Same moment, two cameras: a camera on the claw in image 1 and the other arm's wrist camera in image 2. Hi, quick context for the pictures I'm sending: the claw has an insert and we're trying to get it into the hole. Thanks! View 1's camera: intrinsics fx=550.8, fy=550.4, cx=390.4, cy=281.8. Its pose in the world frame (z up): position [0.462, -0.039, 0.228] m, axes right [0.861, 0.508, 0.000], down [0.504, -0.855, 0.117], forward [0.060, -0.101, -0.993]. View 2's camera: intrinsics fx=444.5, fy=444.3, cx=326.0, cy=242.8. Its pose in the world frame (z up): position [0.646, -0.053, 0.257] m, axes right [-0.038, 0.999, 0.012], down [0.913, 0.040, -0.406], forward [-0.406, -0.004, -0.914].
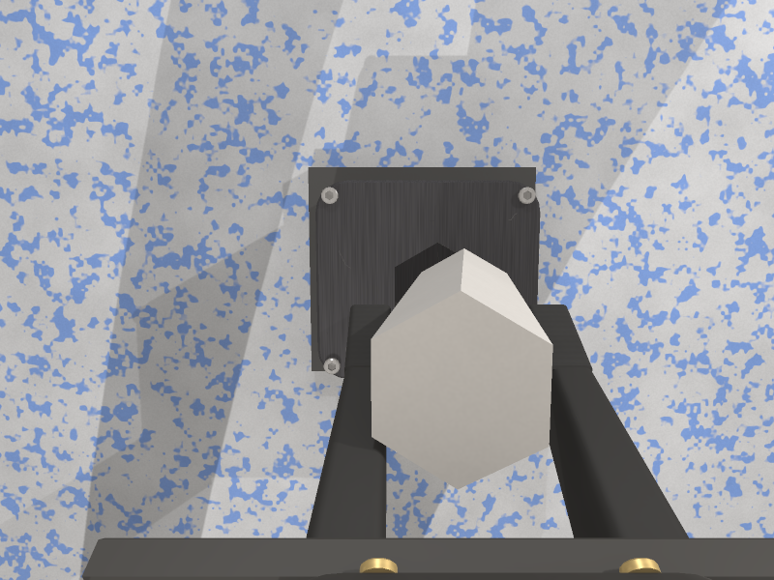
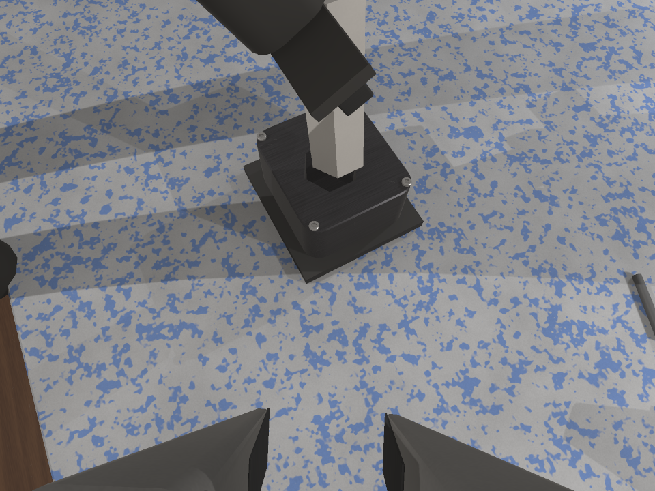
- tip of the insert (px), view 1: (463, 296)
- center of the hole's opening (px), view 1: (437, 291)
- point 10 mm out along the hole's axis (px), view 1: (439, 295)
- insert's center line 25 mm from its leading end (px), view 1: (462, 310)
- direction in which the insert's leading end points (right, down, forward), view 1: [0.14, -0.13, 0.98]
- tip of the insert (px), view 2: (338, 155)
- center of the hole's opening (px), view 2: (330, 166)
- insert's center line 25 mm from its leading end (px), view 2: (336, 123)
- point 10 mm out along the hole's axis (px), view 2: (330, 156)
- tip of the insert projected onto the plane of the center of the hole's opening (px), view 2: (337, 174)
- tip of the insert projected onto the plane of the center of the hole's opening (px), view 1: (456, 289)
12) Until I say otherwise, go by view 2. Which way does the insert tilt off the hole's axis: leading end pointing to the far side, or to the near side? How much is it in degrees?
6.4 deg to the near side
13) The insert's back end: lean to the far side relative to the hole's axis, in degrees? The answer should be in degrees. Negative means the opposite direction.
6.4
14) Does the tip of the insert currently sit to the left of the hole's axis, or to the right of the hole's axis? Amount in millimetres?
4 mm right
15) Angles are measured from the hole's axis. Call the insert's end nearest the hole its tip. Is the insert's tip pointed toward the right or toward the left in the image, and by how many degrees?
Toward the right, 4.5°
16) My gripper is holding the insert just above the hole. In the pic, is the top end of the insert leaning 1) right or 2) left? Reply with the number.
2
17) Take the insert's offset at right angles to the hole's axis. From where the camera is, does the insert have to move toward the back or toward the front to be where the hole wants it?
back
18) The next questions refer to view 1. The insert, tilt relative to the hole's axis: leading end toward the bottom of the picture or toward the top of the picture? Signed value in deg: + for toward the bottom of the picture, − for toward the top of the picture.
-0.6
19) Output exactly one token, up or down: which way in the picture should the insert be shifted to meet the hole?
down
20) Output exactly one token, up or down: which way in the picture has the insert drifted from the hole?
up
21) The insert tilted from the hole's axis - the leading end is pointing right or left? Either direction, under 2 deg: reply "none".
right
